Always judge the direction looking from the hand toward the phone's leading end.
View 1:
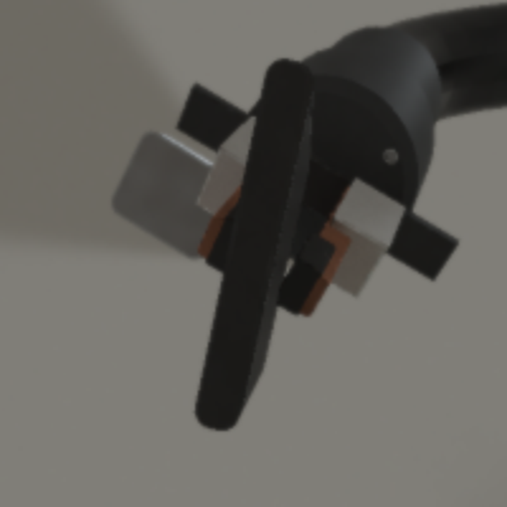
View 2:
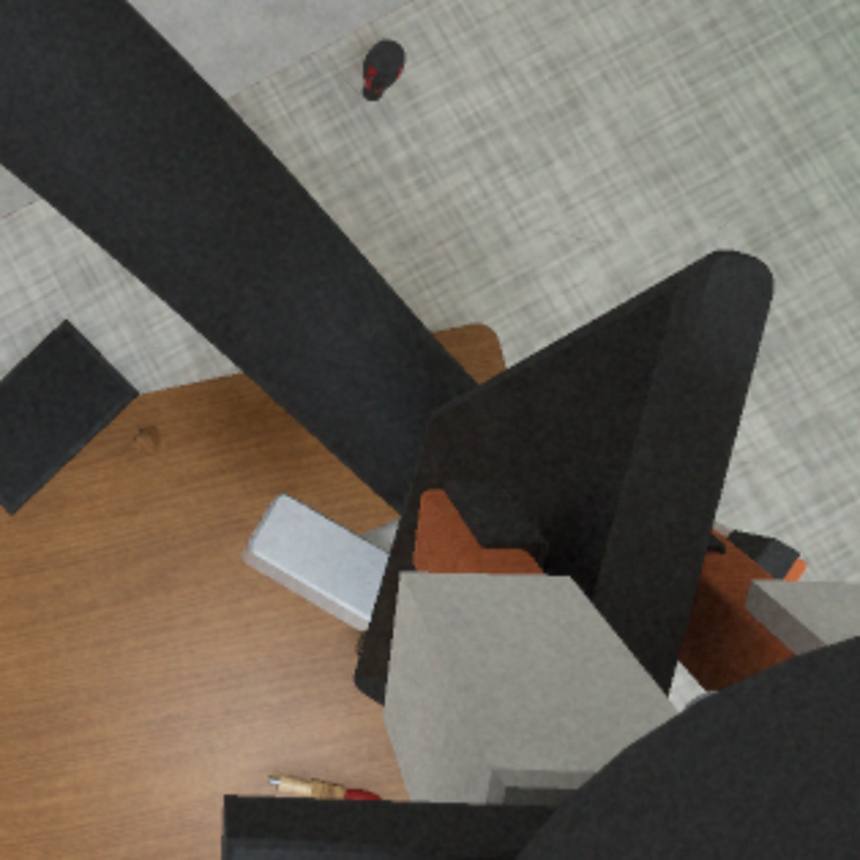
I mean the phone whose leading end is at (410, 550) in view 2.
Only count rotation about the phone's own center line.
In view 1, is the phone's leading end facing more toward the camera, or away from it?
Toward

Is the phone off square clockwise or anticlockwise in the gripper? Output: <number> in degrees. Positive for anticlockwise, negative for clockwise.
-17

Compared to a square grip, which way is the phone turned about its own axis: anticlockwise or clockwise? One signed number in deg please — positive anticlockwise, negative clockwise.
-17
